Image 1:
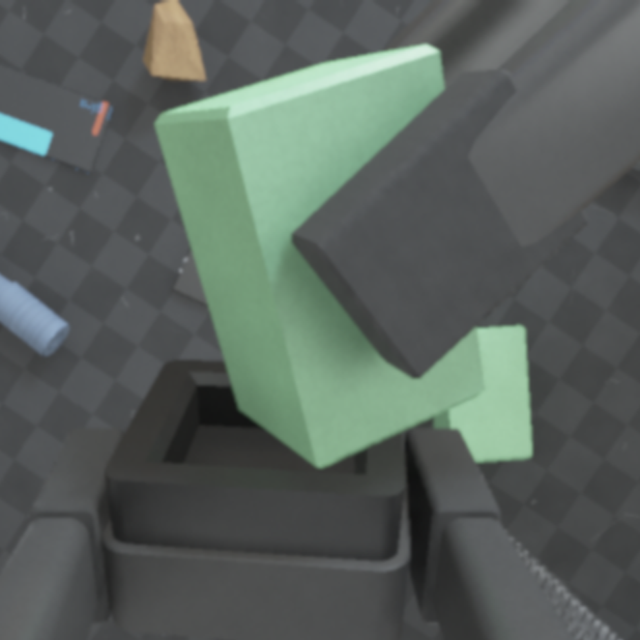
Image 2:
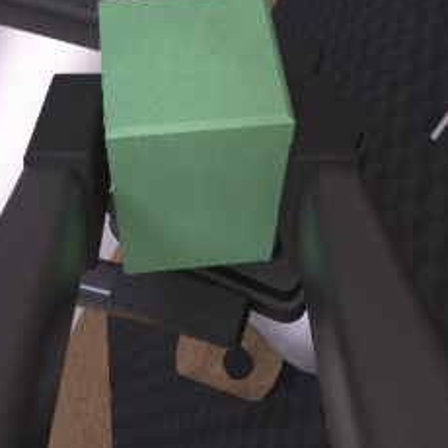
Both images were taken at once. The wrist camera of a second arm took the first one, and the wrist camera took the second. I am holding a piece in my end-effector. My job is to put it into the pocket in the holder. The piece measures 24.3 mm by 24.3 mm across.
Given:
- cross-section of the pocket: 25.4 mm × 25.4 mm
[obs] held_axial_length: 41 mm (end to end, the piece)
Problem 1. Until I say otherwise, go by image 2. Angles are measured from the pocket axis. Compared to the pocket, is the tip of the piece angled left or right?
Left.
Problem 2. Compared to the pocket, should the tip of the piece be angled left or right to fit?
Right.
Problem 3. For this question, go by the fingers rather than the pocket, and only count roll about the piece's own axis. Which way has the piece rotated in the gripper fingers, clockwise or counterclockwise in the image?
Counterclockwise
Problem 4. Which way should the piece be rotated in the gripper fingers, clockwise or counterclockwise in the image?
Clockwise
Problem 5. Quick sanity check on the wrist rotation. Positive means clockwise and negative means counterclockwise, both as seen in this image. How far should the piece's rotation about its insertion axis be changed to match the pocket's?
32°
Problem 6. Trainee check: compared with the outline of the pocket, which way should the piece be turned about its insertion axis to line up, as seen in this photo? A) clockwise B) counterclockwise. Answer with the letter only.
A
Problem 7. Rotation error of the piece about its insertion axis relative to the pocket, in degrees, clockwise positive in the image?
-32
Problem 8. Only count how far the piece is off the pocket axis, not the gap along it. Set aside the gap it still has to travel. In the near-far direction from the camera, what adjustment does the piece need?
Move it farther from the camera.
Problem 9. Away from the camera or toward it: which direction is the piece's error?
Toward the camera.
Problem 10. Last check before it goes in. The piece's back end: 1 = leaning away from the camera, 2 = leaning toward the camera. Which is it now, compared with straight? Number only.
1
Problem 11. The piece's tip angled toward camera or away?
toward
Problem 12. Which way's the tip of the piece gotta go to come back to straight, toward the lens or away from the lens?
Away
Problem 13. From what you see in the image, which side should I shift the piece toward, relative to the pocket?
The right
